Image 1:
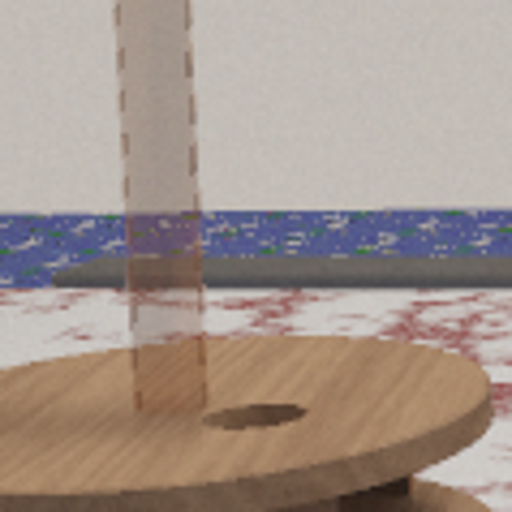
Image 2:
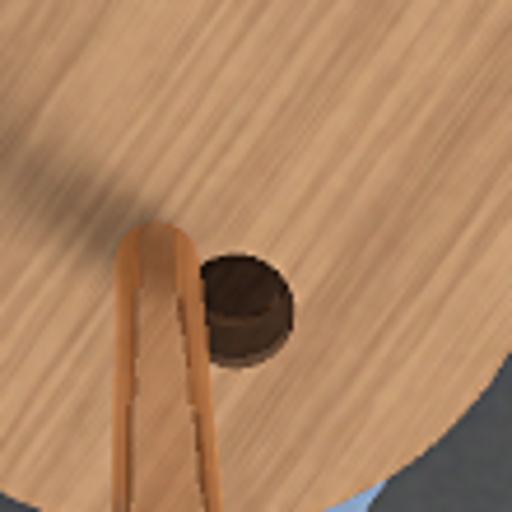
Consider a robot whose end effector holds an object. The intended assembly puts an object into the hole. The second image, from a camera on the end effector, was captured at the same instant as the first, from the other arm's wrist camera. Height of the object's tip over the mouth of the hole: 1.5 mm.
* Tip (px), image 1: (171, 405)
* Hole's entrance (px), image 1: (254, 416)
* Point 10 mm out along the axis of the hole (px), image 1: (245, 323)
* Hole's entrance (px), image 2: (235, 311)
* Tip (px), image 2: (157, 262)
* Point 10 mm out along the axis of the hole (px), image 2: (236, 338)
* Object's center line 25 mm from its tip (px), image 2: (160, 347)
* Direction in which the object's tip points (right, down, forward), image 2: [0.00, -0.25, 0.97]
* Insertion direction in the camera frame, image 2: [0.03, -0.19, 0.98]
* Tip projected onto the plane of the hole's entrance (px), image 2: (157, 259)
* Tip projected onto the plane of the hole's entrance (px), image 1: (172, 419)
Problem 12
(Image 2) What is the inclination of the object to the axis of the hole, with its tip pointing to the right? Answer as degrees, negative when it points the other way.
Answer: -2
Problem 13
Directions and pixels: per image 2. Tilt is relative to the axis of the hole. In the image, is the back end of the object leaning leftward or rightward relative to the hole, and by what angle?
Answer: Rightward, 2°
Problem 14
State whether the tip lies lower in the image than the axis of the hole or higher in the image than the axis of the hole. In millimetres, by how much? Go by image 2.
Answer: 5.0 mm higher
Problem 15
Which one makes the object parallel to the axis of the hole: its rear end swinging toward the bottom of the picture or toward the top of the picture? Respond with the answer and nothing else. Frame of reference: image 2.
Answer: Up
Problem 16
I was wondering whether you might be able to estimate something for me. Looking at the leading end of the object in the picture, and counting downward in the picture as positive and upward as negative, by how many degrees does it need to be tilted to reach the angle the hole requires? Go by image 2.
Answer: +4°
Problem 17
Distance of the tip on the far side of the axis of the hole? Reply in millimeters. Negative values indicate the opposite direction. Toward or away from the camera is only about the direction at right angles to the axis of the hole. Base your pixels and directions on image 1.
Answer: 2.4
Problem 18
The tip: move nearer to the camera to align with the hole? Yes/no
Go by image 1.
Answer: Yes
